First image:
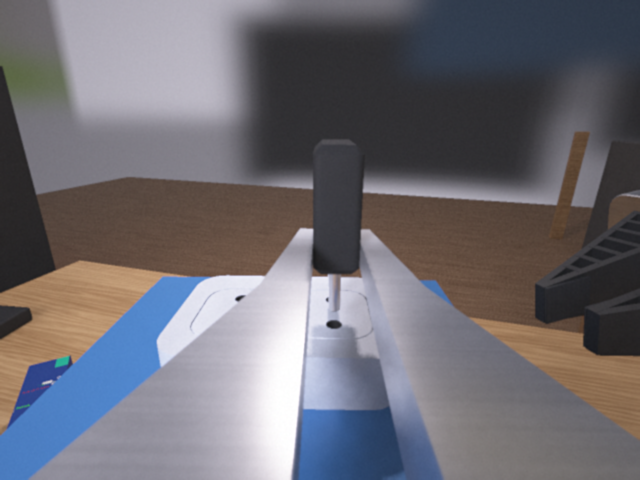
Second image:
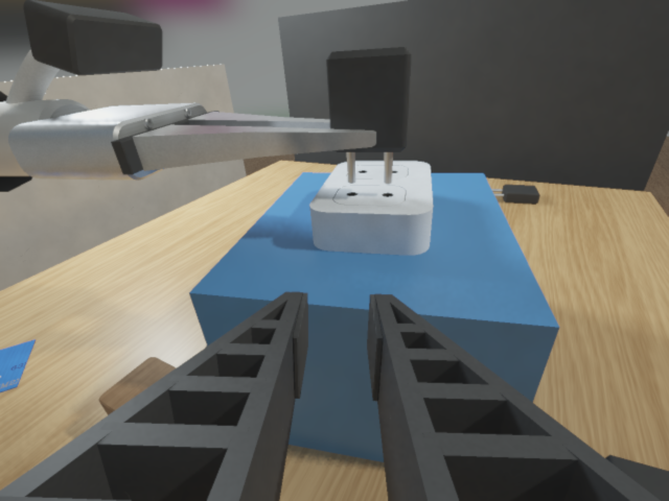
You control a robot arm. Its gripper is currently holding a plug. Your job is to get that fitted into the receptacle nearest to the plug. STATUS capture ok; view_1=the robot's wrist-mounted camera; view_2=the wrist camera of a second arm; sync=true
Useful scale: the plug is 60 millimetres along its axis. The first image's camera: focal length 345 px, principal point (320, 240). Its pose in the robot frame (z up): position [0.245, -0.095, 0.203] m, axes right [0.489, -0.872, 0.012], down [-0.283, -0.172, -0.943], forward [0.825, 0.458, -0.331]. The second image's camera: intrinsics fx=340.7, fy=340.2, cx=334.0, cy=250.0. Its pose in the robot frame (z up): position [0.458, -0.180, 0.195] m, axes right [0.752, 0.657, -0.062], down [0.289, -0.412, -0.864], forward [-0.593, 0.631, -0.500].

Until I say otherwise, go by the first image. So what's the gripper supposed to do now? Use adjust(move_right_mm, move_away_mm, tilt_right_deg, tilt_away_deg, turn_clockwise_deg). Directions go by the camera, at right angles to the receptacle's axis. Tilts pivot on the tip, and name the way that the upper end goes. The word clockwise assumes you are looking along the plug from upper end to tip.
adjust(0.0, 0.0, 0, 0, 0)
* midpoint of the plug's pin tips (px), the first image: (333, 297)
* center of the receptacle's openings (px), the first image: (333, 311)
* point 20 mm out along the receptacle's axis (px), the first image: (334, 266)
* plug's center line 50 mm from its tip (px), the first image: (336, 172)
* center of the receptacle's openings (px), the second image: (369, 194)
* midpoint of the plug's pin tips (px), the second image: (369, 182)
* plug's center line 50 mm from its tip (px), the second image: (369, 76)
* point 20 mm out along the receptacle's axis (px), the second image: (369, 157)
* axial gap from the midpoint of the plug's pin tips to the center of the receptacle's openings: 6.4 mm
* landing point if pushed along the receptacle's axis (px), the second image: (369, 194)
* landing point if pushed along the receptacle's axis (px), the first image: (333, 311)
